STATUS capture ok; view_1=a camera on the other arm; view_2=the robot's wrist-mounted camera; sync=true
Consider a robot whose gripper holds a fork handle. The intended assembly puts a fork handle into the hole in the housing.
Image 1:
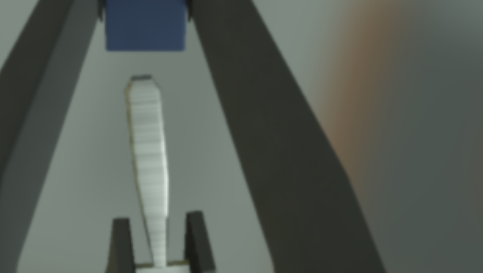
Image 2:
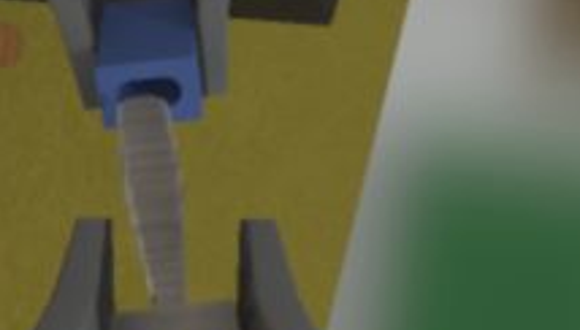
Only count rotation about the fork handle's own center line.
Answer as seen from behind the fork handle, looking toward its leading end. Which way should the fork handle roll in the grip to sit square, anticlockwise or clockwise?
Clockwise
